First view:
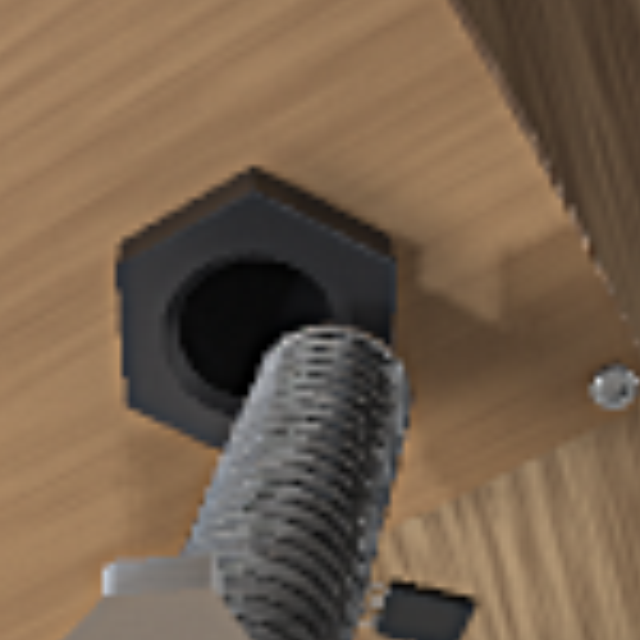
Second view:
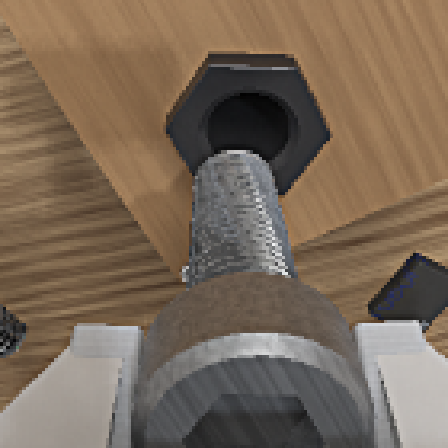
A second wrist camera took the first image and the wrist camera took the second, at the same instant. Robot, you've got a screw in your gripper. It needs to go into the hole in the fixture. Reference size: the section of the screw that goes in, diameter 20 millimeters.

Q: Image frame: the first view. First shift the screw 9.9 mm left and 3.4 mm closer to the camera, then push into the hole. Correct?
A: Not yet. Swing the screw's back end 12° right, pivoting on its tip. Then make that move, and push it straight in.
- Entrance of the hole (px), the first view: (257, 338)
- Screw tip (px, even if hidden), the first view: (336, 390)
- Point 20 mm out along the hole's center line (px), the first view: (256, 417)
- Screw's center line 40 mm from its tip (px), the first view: (271, 581)
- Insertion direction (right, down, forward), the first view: [0.04, -0.49, 0.87]
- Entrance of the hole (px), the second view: (248, 134)
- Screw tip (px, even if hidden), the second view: (234, 187)
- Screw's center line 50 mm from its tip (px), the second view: (242, 283)
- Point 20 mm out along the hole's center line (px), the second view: (252, 176)
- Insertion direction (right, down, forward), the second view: [0.03, -0.38, 0.92]
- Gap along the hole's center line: 8.5 mm
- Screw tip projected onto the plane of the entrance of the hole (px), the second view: (233, 169)
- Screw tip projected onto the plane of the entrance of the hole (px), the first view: (334, 358)
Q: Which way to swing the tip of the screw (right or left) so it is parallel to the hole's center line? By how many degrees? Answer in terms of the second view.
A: Right, 1°
